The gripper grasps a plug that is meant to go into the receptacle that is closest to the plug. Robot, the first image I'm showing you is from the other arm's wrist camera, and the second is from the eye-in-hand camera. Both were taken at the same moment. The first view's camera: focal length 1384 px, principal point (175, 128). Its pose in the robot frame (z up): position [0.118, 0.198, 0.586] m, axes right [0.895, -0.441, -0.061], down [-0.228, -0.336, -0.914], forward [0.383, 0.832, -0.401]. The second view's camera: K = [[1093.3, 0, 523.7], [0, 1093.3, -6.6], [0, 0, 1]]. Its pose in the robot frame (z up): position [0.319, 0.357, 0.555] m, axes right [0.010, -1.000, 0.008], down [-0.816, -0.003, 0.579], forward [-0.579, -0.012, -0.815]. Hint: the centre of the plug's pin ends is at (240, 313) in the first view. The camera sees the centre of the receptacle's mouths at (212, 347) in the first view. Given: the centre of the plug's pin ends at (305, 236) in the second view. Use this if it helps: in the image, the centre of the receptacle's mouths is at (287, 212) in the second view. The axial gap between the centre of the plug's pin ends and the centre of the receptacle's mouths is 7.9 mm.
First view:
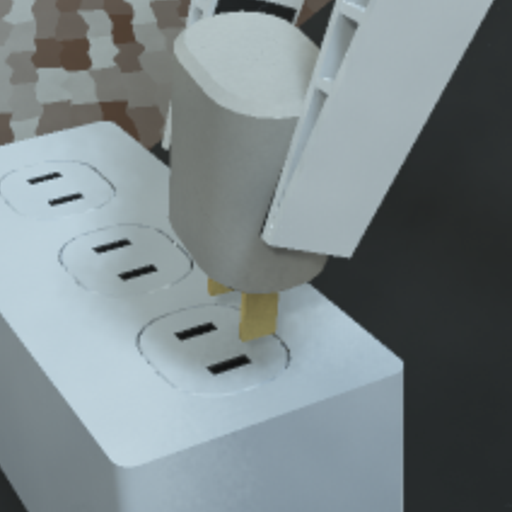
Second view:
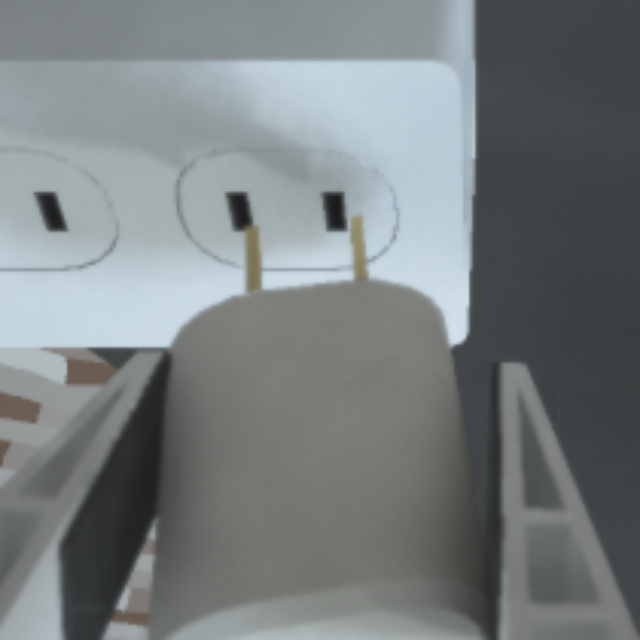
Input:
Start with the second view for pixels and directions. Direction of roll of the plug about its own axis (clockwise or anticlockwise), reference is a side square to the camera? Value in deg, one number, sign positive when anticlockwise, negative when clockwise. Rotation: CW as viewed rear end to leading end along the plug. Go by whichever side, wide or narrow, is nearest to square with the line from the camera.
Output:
1
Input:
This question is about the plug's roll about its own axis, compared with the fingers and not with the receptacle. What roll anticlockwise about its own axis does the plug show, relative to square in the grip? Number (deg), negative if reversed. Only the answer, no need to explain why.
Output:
0
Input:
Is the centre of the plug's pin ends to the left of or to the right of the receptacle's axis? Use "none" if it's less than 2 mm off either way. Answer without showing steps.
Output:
Right
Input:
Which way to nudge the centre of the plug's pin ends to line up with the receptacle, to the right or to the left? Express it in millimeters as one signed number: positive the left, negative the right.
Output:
2.9
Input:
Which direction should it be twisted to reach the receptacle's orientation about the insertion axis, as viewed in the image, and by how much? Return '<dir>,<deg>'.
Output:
counterclockwise,3
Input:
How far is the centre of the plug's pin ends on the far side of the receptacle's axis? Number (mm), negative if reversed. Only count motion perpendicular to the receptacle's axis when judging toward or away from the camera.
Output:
-4.9
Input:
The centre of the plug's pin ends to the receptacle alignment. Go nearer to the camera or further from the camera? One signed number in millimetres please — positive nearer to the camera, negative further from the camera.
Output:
-4.9
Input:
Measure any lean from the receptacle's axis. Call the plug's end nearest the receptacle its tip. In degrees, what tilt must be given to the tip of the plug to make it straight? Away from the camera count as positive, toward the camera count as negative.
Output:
-3°
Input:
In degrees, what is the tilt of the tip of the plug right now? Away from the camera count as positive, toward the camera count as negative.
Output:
+3°
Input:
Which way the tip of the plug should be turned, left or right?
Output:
It should be turned to the right.
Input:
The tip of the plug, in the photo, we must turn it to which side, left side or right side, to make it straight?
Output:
right
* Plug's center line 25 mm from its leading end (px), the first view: (248, 197)
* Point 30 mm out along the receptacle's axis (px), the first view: (203, 196)
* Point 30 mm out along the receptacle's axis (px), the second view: (242, 411)
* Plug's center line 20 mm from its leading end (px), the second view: (312, 369)
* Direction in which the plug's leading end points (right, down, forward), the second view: [-0.20, -0.57, 0.80]
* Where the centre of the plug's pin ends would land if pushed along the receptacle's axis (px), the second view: (315, 191)
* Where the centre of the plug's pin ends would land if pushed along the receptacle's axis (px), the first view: (242, 352)
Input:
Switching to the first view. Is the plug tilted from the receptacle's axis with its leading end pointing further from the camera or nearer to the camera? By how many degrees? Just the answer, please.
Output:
10° further
